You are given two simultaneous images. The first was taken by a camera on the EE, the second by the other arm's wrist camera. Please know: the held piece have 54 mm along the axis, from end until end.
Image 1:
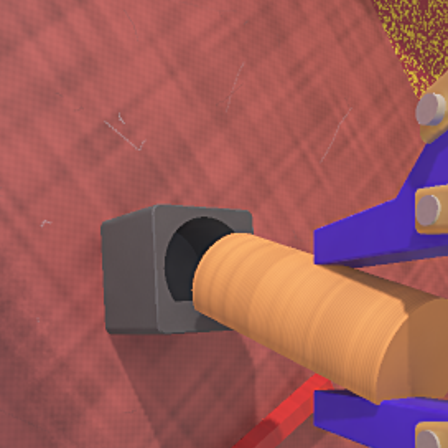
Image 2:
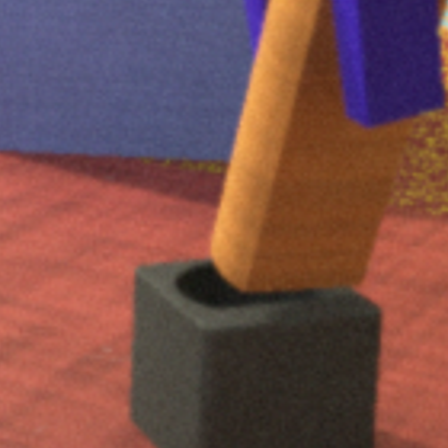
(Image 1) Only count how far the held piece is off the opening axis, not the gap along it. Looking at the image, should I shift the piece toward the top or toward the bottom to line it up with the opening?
Shift it toward the top of the image.
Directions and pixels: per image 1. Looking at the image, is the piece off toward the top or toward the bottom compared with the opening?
It's off toward the bottom of the image.
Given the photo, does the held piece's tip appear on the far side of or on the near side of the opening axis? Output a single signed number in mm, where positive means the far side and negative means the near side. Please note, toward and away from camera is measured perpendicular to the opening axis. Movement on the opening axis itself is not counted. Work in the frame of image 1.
3.2
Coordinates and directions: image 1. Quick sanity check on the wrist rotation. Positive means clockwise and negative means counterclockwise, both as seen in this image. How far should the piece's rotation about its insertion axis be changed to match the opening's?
-2.8°
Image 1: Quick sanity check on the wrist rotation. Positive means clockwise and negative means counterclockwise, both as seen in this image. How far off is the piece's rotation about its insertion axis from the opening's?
2.8°
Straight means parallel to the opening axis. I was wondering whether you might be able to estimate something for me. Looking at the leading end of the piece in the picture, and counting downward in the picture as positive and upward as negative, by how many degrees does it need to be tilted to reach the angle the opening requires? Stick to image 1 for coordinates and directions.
+19.3°
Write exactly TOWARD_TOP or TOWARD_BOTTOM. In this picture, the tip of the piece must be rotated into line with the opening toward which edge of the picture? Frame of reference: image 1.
TOWARD_BOTTOM
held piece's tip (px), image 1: (233, 282)
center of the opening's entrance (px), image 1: (208, 269)
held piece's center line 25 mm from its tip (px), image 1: (306, 314)
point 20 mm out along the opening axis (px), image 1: (262, 261)
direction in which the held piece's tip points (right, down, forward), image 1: [-0.56, -0.32, 0.76]
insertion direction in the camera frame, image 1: [-0.56, 0.01, 0.83]
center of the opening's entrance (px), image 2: (255, 286)
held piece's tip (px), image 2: (287, 260)
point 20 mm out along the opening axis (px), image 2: (261, 166)
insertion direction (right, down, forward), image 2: [-0.02, 0.98, 0.22]
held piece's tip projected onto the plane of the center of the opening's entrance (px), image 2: (285, 292)
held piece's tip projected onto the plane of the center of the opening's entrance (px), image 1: (220, 284)
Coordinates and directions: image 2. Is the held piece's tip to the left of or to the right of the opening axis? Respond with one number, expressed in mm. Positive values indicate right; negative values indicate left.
4.8
